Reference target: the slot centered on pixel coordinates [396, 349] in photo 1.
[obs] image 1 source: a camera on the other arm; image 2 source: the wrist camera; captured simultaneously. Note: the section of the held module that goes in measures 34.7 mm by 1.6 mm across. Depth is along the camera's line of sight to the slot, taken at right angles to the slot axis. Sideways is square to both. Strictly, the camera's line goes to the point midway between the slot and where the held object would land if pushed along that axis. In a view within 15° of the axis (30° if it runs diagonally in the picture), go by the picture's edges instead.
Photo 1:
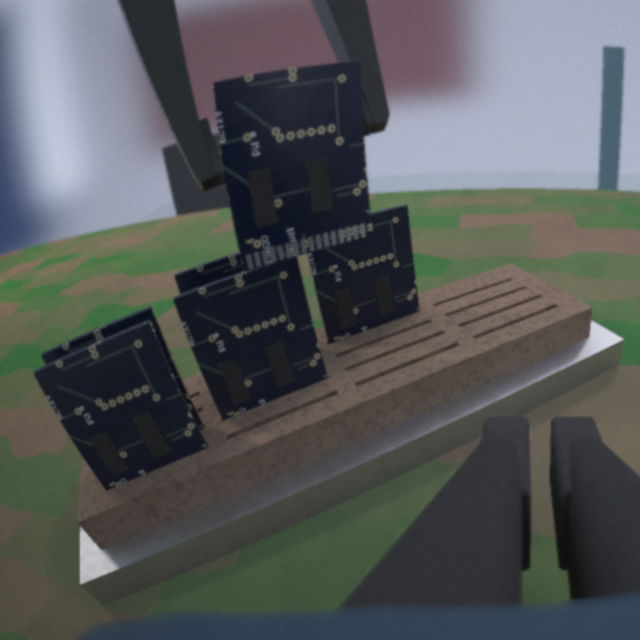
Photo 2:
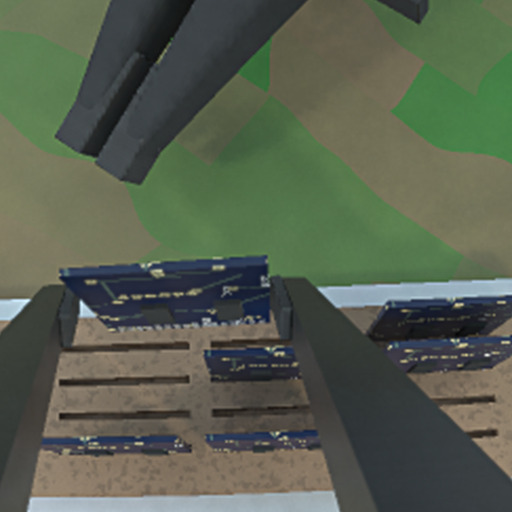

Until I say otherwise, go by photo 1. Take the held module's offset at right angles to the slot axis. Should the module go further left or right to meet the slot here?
right

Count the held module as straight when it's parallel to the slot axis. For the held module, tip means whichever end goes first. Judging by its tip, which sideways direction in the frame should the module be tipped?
Right

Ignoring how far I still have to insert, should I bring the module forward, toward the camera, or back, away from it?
I should bring it back.
